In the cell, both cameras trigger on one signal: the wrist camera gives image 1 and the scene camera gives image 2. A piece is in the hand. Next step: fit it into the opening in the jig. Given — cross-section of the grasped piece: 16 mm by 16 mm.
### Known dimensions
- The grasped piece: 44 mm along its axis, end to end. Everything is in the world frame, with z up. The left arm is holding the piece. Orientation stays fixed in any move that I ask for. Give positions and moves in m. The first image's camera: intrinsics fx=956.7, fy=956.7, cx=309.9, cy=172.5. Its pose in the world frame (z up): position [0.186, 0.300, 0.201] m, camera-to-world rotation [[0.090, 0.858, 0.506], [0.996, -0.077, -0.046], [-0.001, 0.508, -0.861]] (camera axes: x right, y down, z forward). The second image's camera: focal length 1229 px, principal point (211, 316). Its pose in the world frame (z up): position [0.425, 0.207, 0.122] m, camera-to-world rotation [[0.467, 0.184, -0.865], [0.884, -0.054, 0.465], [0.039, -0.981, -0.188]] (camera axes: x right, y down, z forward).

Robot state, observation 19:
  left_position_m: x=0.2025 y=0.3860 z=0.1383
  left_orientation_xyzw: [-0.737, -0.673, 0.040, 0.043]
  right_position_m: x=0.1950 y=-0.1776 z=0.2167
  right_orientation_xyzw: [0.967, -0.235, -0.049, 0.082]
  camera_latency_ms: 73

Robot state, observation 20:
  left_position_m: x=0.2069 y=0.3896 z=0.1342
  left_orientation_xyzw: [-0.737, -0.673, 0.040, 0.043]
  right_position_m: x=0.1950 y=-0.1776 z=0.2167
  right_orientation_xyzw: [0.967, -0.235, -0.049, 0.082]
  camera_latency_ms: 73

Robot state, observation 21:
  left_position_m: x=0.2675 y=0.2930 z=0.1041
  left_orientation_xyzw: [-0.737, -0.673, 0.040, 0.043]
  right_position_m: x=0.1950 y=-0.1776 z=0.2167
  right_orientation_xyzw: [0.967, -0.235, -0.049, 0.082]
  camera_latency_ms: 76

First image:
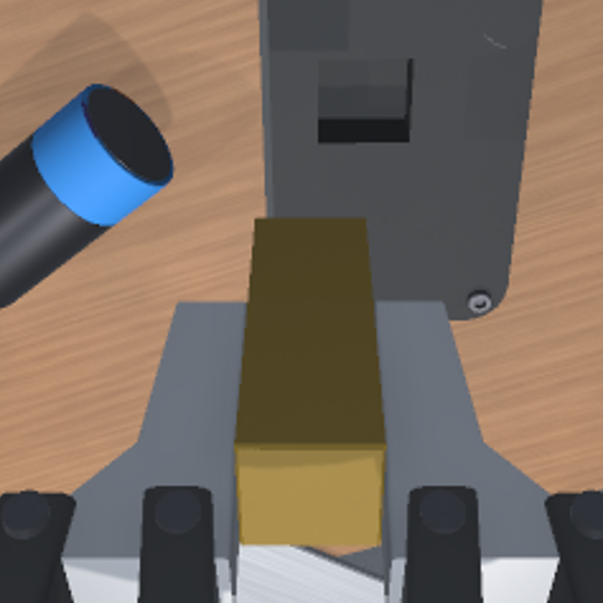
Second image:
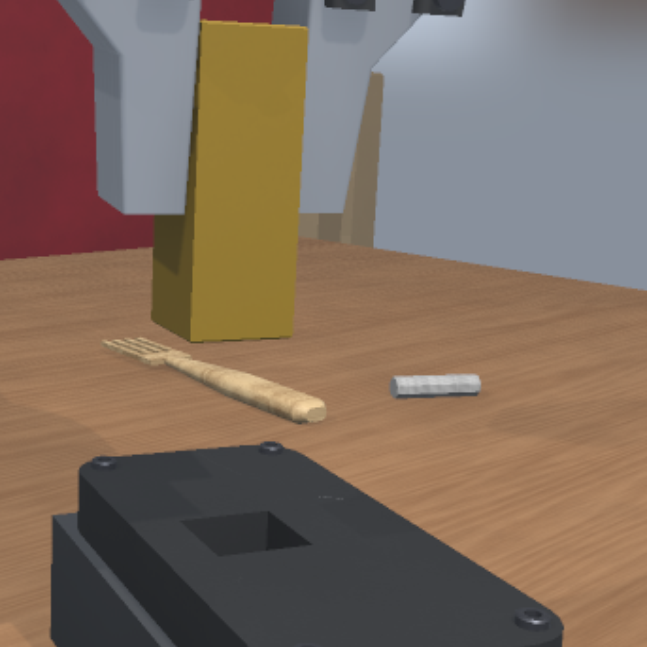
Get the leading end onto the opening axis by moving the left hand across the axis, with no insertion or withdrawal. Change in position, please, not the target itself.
x=-0.0078 y=0.0103 z=0.0000

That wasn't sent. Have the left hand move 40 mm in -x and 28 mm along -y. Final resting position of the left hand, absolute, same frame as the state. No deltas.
x=0.2275 y=0.2650 z=0.1041

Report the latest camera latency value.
76 ms
